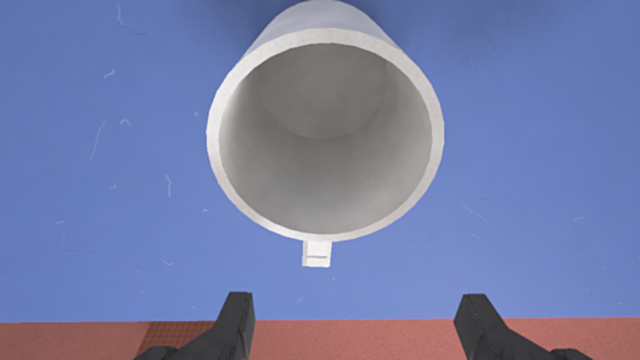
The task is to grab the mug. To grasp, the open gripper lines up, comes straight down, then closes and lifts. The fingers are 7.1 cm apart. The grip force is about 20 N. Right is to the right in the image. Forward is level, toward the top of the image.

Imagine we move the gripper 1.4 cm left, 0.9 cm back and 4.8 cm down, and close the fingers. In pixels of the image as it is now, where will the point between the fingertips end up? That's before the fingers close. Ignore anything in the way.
[316, 235]

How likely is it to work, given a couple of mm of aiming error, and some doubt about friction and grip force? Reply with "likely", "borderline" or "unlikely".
likely
